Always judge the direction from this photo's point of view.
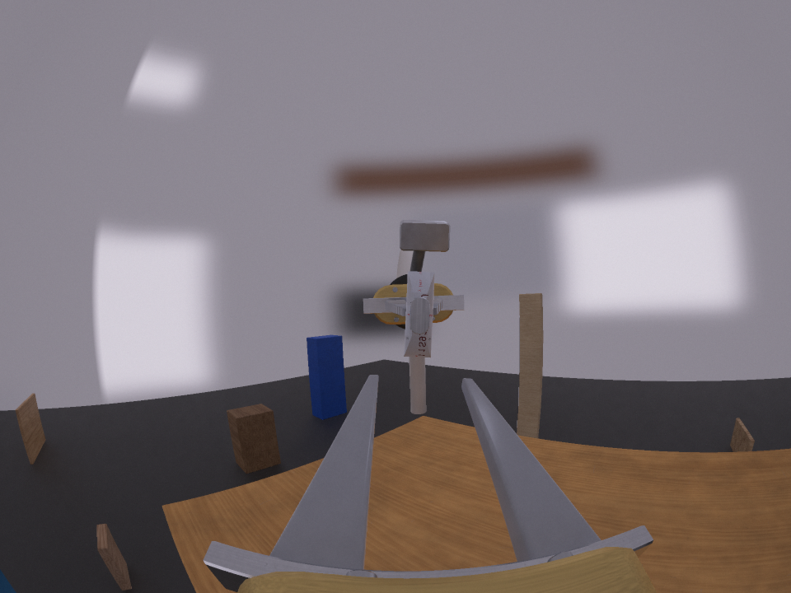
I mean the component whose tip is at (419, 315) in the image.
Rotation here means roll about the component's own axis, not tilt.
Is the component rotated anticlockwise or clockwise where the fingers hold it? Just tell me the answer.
clockwise
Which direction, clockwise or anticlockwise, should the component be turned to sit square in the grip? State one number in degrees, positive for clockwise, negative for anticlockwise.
-5
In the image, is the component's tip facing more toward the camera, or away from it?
toward
